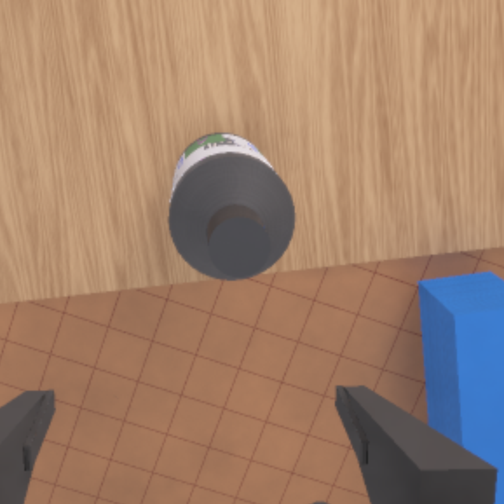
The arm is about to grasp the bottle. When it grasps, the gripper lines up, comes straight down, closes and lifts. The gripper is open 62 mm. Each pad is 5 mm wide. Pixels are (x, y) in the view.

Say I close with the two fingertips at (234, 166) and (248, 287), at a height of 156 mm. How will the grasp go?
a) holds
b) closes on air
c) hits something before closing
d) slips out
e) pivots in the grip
a
